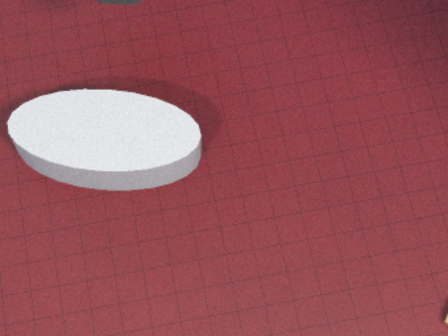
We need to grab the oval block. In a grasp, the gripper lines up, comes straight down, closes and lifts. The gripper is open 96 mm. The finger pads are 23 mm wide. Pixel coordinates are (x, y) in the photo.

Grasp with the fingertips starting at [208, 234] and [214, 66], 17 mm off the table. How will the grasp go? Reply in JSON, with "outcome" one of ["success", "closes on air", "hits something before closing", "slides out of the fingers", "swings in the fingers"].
{"outcome": "slides out of the fingers"}
